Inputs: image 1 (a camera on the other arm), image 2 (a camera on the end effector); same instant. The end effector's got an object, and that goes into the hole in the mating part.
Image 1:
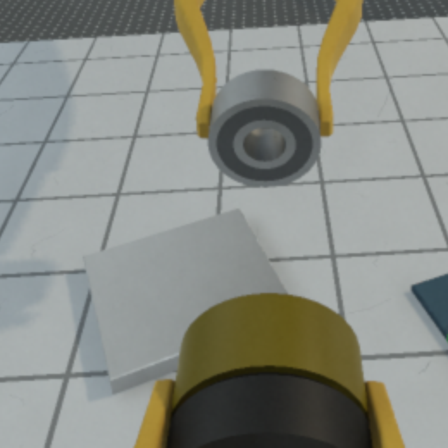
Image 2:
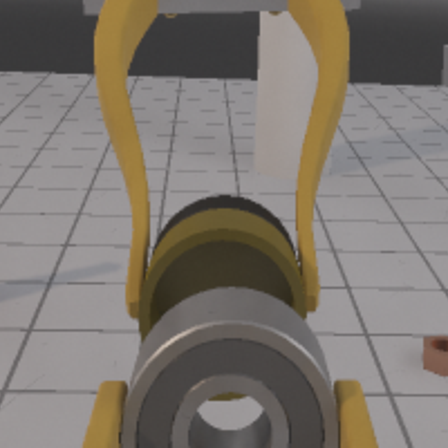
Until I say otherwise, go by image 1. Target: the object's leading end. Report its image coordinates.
[264, 145]
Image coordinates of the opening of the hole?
[270, 356]
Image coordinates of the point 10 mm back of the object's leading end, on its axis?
[265, 118]
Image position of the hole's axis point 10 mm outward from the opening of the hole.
[270, 308]
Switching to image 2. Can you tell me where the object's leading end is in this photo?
[230, 390]
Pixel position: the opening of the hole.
[222, 314]
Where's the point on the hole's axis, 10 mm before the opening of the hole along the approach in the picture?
[221, 338]
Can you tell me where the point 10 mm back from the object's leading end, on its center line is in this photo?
[230, 428]
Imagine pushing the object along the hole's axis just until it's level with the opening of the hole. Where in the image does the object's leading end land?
[231, 262]
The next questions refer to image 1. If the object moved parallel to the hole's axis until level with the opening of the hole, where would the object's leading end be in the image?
[260, 319]
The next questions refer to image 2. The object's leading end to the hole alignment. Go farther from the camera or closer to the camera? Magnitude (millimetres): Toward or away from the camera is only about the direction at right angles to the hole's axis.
9.2 mm farther
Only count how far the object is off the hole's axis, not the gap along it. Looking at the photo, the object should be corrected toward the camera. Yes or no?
No
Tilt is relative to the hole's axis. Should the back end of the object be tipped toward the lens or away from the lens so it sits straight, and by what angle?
Away from the lens, 3°
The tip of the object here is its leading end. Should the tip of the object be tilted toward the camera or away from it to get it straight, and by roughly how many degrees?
Toward the camera, 3°
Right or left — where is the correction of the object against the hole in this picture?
Left
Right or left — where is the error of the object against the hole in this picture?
Right
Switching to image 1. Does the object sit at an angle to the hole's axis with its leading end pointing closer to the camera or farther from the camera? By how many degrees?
3 degrees farther
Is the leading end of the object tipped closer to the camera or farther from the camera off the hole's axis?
farther
